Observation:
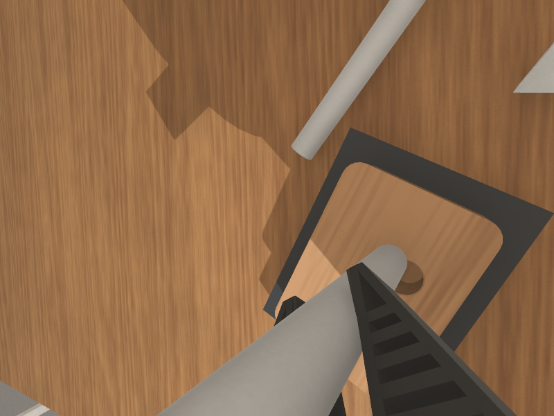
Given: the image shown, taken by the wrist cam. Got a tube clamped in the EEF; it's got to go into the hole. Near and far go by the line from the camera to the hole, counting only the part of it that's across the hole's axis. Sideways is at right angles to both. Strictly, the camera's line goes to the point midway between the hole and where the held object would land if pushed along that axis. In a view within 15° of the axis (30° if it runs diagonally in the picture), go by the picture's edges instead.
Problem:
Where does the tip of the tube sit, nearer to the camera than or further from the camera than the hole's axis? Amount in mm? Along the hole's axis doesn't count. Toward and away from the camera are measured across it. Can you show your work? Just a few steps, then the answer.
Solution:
Leading end at [389, 261], hole at [403, 277]
Gap along the axis ≈ 3.1 mm
Pushed straight in, it lands at [390, 259]
Its miss has a component of 10.2 px nearer to the camera
Scale that way ≈ 2.72 px/mm
Offset = 10.2 / 2.72 = 3.7 mm
So: 3.7 mm nearer

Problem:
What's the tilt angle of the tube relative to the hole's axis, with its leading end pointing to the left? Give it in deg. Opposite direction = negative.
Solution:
-1

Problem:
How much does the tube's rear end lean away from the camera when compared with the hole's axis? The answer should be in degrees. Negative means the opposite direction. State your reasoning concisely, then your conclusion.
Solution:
If it were straight, the tube would be seen about 15° from end-on
It's seen about 14° from end-on
Its rear end leans 15 - 14 = 1° nearer to the camera, so its leading end points further from the camera
So: -1

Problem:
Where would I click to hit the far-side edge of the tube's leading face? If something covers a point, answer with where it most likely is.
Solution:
[381, 275]

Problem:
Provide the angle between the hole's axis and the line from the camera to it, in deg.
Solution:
17

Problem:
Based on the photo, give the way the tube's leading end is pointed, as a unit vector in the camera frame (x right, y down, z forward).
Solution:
[0.48, -0.02, 0.88]

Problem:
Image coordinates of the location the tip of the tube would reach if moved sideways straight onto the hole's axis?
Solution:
[402, 280]

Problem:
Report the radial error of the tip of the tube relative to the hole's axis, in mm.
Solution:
7.6
